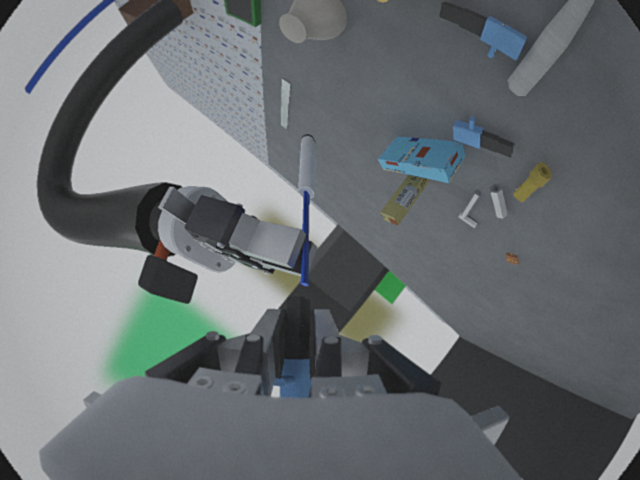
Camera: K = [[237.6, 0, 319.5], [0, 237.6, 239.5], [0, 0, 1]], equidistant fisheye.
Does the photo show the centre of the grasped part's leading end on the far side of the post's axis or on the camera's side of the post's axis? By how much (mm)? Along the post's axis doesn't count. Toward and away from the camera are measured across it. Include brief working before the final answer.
Leading end at [298, 298], post at [304, 284]
Gap along the axis ≈ 9.3 mm
Pushed straight on, it lands at [299, 281]
Its miss has a component of 3.0 px towards the camera
Scale that way ≈ 0.51 px/mm
Offset = 3.0 / 0.51 = 5.9 mm
So: Camera's side, 5.9 mm
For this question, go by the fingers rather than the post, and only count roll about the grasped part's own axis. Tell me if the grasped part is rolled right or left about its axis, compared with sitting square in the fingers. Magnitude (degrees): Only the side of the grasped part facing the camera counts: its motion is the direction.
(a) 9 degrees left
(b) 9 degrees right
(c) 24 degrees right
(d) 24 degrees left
d
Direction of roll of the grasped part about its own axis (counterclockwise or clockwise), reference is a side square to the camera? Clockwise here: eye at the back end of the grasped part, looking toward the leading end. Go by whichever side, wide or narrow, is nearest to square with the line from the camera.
Counterclockwise
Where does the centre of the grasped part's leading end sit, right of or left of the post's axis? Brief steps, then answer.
Leading end at [298, 298], post at [304, 284]
Gap along the axis ≈ 9.3 mm
Pushed straight on, it lands at [299, 281]
Its miss has a component of 5.4 px left
Scale that way ≈ 1.87 px/mm
Offset = 5.4 / 1.87 = 2.9 mm
So: Left
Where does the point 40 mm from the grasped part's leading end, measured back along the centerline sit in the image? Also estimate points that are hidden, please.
[298, 377]
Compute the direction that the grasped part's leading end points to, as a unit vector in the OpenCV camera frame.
[-0.01, -0.90, 0.44]
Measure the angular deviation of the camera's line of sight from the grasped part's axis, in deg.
78 degrees
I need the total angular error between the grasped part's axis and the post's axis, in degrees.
0 degrees
